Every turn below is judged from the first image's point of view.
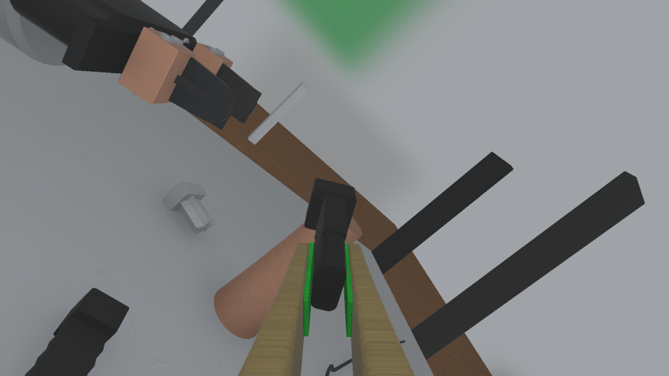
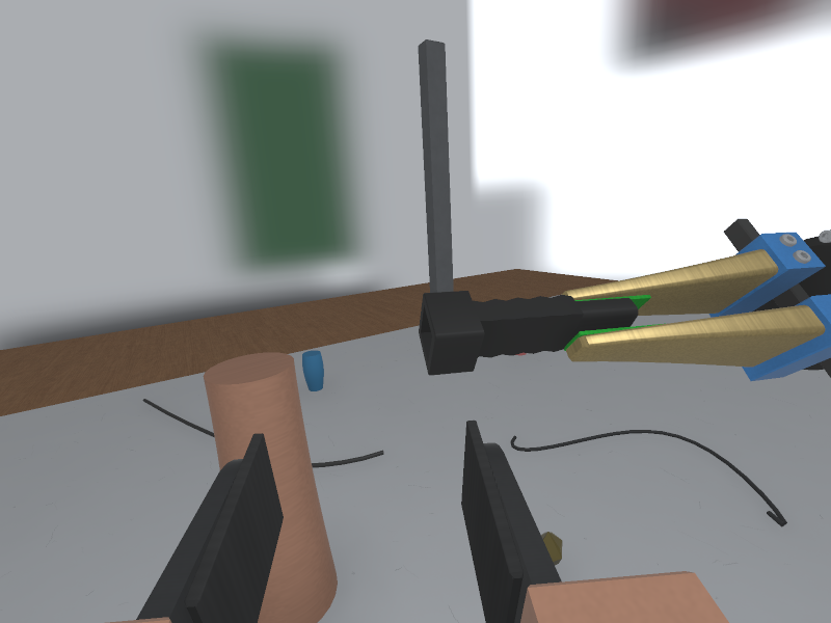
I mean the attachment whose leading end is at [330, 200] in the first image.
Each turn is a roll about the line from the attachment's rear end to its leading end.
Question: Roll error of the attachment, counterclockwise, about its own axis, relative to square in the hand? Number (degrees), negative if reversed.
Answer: -13.6
